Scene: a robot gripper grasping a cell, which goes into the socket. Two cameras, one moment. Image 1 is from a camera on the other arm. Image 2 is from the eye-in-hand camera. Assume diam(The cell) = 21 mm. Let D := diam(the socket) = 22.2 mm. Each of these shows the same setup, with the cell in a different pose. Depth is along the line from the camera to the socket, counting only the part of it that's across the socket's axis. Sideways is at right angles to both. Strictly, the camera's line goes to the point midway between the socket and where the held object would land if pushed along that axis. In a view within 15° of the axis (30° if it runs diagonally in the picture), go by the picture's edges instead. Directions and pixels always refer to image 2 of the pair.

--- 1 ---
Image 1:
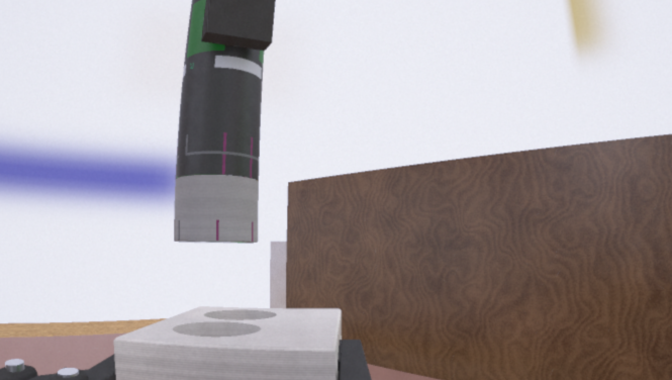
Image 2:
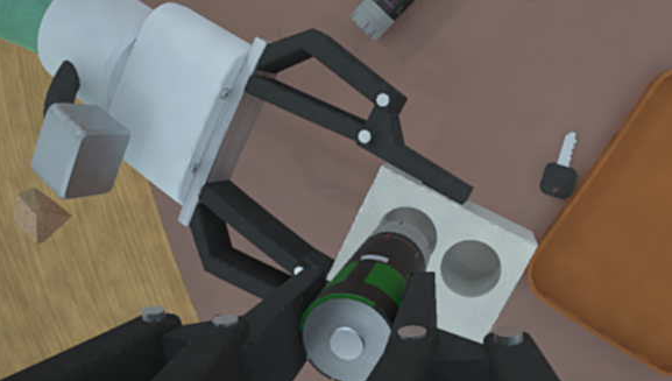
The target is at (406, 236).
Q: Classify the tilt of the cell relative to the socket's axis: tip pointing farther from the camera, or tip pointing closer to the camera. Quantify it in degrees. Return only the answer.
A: 0°
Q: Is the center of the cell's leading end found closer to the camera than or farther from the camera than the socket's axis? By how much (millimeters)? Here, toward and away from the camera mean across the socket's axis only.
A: 0.0 mm
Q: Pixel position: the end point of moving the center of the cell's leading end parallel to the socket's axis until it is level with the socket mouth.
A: (406, 236)

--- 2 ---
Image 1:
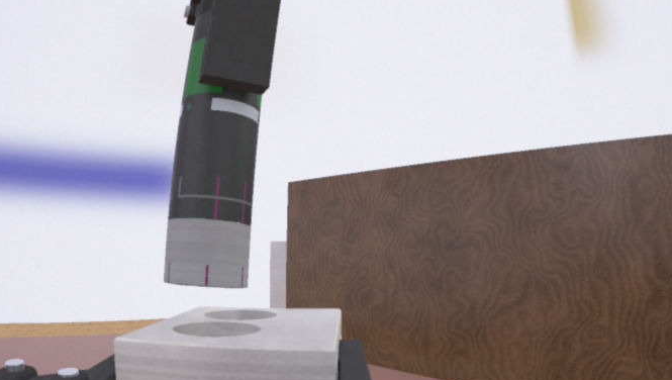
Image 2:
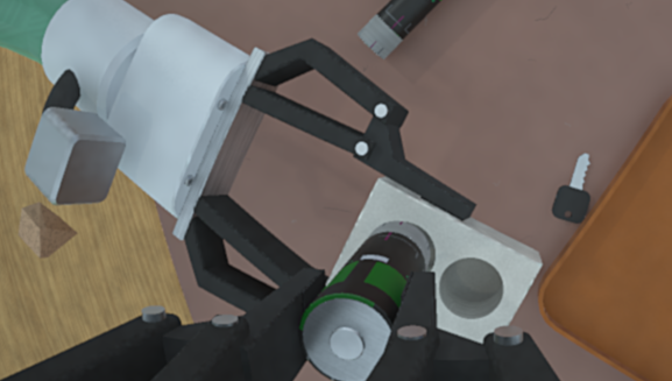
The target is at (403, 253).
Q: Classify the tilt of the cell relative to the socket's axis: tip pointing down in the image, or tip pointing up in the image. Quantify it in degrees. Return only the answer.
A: up, 4°
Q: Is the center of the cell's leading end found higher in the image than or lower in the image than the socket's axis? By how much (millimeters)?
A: higher, 2.6 mm
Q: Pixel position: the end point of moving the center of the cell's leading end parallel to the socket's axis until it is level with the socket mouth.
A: (403, 246)

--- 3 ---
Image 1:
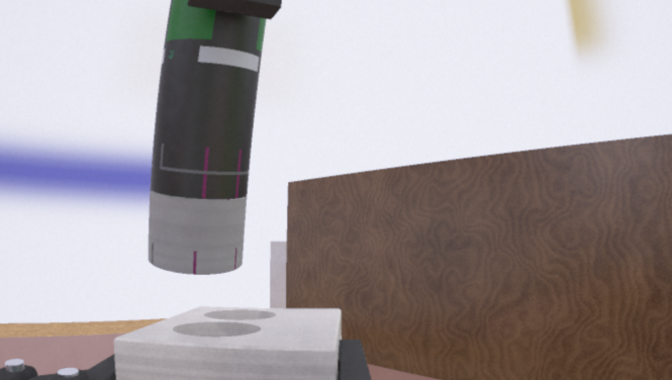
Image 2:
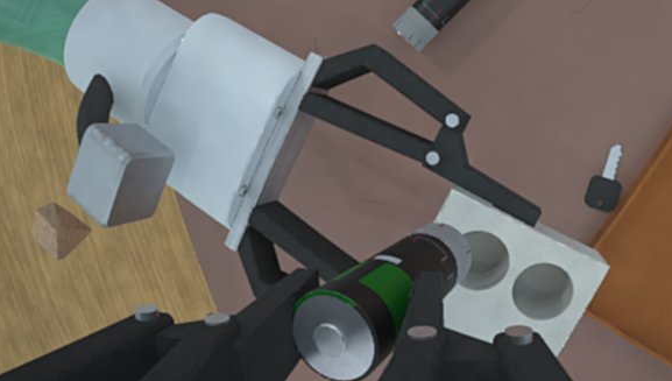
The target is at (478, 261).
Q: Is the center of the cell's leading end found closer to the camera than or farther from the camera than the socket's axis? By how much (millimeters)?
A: closer, 5.4 mm
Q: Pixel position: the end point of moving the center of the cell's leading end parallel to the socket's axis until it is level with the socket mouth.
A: (443, 241)
